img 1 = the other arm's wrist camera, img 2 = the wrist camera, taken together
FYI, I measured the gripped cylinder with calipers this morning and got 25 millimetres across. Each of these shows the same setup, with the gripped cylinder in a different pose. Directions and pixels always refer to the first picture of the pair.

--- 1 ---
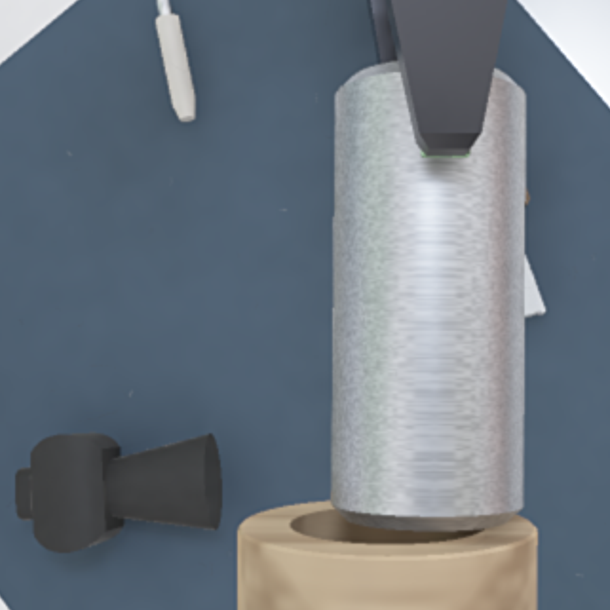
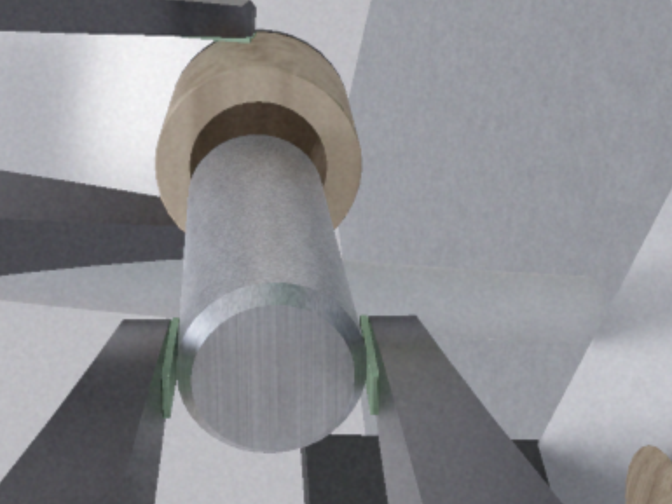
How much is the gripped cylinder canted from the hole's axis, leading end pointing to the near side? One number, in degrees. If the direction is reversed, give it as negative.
+3
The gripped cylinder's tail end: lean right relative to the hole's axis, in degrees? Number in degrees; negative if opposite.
0
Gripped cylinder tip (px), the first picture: (426, 519)
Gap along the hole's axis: 0.7 mm

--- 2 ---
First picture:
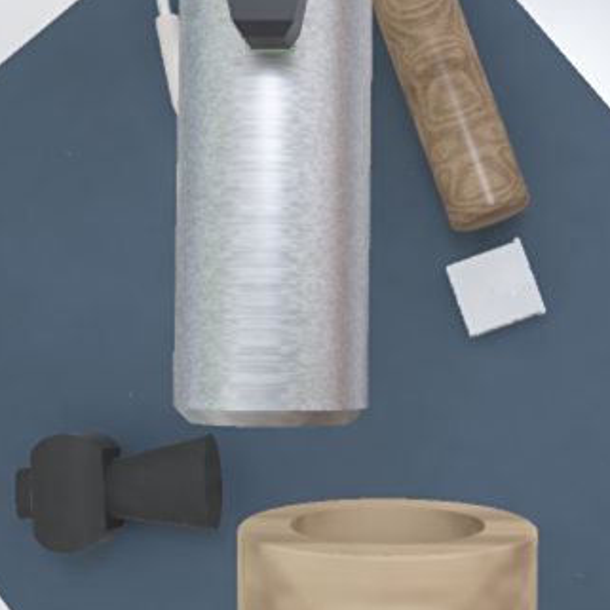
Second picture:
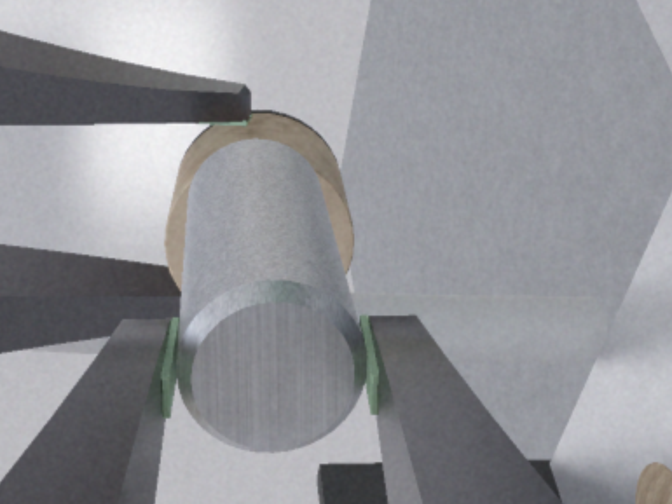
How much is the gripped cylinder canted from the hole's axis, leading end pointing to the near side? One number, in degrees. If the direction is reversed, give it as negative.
+2
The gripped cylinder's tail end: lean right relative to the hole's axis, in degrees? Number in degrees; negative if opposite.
0
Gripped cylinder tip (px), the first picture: (271, 421)
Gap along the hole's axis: 13.3 mm
